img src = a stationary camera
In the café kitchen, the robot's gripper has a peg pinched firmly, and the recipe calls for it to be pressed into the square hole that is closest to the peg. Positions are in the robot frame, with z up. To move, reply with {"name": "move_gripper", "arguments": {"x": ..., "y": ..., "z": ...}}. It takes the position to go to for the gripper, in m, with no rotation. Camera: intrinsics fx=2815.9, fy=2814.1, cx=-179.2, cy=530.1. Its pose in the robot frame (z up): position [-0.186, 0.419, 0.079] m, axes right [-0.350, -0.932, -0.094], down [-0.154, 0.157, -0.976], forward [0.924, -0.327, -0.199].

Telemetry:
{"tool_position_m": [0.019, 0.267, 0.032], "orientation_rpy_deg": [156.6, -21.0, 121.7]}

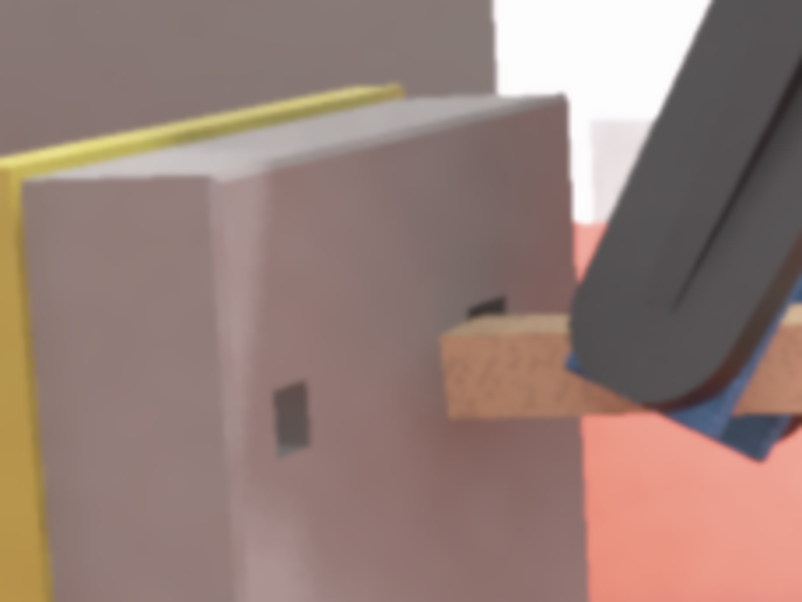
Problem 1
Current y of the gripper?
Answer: 0.267
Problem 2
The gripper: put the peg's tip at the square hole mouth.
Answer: {"name": "move_gripper", "arguments": {"x": 0.022, "y": 0.262, "z": 0.033}}
